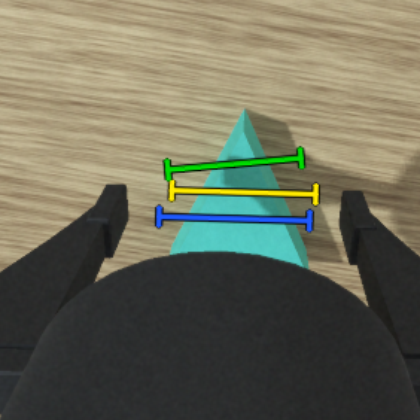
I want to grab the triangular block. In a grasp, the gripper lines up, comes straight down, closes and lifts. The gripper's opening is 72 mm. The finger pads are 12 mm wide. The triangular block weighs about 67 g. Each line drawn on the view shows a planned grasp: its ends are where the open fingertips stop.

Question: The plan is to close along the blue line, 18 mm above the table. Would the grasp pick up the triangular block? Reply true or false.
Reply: true
